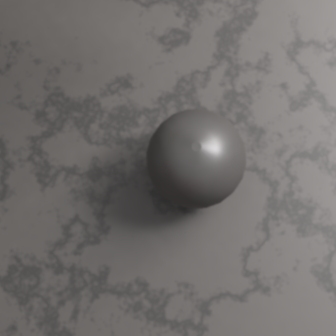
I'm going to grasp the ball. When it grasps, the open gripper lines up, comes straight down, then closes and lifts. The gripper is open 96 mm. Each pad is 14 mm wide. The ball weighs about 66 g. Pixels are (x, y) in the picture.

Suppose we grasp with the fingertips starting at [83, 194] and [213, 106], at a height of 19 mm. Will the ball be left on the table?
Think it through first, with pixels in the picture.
Way in: clear.
The fingers overlap it by 35 mm from their tips.
They only catch its edge, so the first finger pushes it aside.
Answer: Yes.
